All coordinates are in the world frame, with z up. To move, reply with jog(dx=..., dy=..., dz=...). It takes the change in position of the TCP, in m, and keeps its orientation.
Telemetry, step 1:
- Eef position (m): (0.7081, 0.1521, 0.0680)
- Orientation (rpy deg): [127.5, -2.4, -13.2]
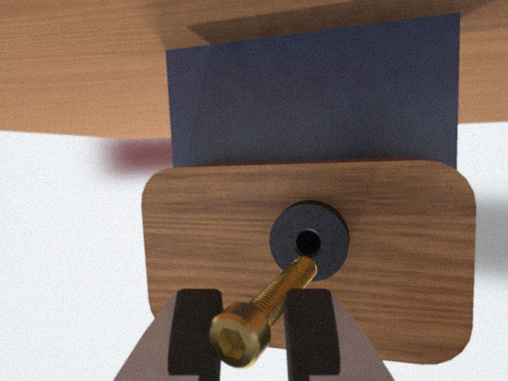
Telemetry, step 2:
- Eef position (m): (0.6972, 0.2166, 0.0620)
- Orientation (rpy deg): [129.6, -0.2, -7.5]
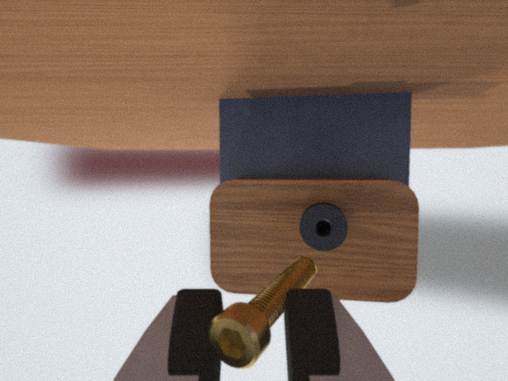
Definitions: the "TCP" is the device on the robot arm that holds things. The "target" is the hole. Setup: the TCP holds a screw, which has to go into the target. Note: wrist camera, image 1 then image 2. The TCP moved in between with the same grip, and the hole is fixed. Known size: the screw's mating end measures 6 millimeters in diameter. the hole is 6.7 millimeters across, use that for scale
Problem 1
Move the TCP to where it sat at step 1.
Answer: jog(dx=0.0109, dy=-0.0645, dz=0.0060)
